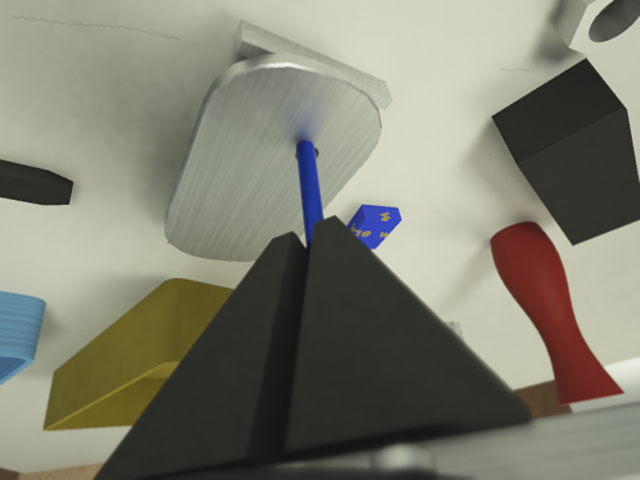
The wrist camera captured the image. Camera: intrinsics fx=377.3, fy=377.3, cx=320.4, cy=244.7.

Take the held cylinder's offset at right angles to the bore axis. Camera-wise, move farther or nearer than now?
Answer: Farther
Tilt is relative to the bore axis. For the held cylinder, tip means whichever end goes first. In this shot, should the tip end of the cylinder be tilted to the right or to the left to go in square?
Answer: It should be tilted to the left.
